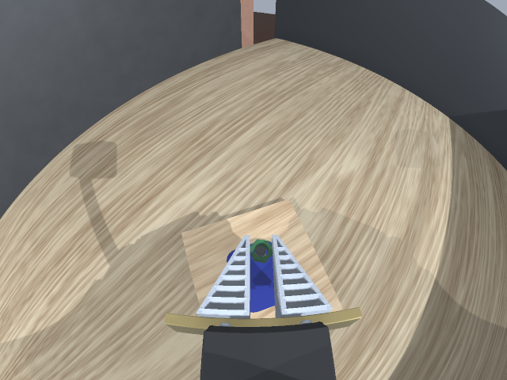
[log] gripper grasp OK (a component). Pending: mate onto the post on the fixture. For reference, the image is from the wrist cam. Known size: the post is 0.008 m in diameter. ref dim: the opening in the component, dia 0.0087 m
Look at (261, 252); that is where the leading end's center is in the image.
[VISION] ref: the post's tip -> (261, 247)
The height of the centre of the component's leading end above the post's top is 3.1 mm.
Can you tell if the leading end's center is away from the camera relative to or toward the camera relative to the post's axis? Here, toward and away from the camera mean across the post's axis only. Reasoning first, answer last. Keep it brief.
Leading end at (261, 252), post at (261, 247)
Gap along the axis ≈ 3.1 mm
Pushed straight on, it lands at (260, 254)
Its miss has a component of 7.1 px toward the camera
Scale that way ≈ 1.45 px/mm
Offset = 7.1 / 1.45 = 4.9 mm
Answer: Toward
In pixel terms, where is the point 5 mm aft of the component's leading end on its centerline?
(261, 250)
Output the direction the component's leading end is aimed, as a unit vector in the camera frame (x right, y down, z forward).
[0.00, 0.54, 0.84]
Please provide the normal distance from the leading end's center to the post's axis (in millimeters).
4.9 mm
